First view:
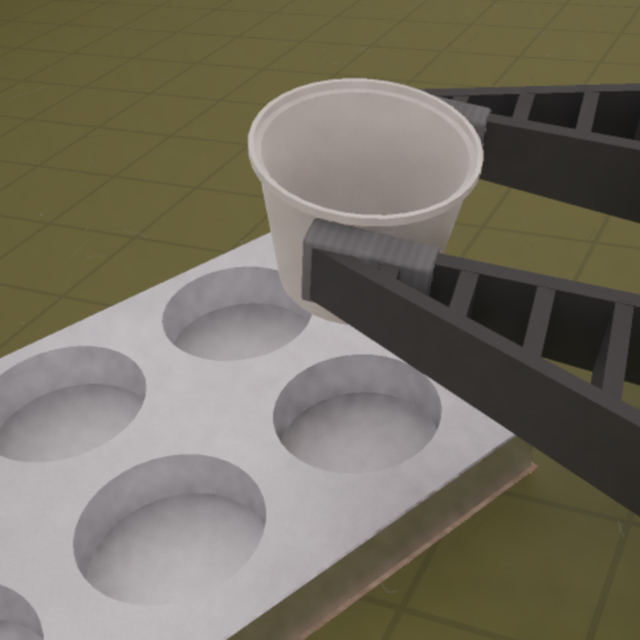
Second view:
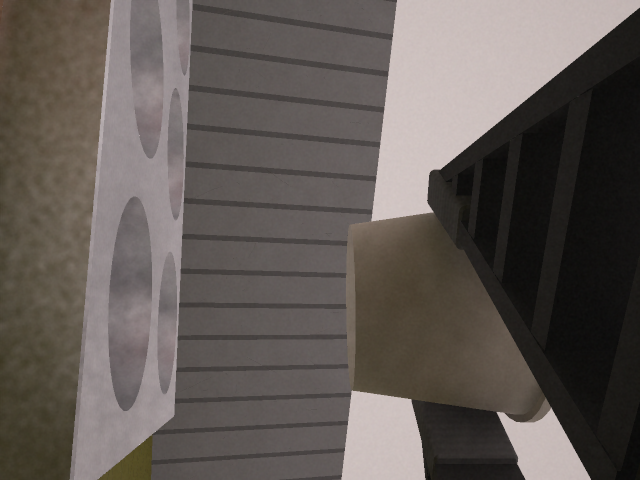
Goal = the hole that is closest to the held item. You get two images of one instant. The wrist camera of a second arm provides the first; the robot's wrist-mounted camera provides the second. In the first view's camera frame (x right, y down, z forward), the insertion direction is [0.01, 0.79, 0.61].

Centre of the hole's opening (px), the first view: (357, 410)
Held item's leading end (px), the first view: (356, 270)
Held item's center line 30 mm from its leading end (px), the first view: (364, 168)
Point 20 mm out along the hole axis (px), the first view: (353, 352)
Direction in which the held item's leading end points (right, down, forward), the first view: [-0.10, 0.72, 0.69]
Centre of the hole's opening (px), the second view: (134, 301)
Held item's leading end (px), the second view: (350, 305)
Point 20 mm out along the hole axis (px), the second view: (230, 301)
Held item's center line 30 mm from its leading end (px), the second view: (485, 305)
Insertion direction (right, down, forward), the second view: [-0.99, -0.02, -0.15]
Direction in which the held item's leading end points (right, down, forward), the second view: [-1.00, 0.00, 0.00]
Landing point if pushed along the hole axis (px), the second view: (132, 306)
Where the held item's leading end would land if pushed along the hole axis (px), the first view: (365, 411)

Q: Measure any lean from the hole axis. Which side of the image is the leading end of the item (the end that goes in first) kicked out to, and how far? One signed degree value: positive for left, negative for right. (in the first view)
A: 6°

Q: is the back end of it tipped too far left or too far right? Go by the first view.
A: right

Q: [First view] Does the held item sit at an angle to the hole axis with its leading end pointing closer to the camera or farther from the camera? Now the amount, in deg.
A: Farther, 7°

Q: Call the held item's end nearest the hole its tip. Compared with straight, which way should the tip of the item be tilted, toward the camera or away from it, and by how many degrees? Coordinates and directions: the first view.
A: Toward the camera, 7°

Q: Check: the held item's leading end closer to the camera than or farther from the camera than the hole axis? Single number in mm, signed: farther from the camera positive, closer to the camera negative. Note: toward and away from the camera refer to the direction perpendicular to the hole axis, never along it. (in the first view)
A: -1
